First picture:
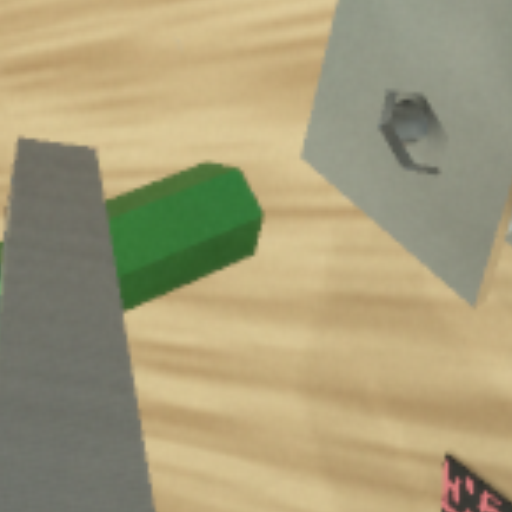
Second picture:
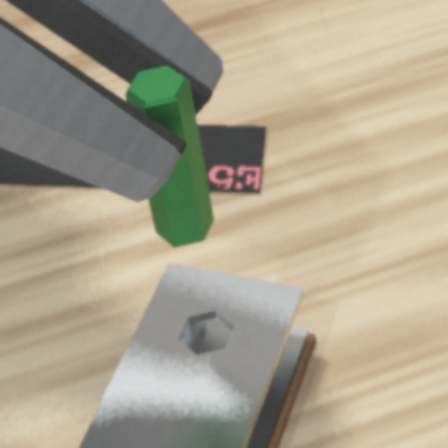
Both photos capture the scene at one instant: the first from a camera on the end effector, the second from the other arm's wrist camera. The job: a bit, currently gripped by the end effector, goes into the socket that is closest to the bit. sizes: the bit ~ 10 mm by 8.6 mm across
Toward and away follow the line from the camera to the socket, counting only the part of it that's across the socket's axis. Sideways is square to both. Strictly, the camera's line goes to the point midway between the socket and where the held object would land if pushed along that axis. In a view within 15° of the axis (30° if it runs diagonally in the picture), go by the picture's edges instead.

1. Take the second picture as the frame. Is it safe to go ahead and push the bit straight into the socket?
Yes. It's lined up and straight, so push it straight in.

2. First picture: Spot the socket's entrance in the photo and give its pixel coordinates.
(412, 131)

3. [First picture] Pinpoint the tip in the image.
(234, 205)

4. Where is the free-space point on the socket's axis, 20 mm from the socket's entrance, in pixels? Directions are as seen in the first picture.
(282, 185)

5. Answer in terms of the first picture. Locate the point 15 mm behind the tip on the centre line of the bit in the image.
(119, 253)

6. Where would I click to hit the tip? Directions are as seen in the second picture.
(185, 228)

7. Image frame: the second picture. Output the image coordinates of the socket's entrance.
(206, 332)

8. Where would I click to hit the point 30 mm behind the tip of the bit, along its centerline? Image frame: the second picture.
(157, 90)

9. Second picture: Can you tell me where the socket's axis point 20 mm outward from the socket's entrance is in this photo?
(190, 256)

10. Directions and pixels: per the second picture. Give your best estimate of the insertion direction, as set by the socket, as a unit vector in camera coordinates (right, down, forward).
[0.14, 0.77, 0.62]

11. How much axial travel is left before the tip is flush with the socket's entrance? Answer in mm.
26.7 mm

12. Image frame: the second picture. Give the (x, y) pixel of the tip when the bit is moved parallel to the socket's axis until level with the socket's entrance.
(206, 332)

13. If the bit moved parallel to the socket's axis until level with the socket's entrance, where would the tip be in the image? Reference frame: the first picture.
(412, 131)
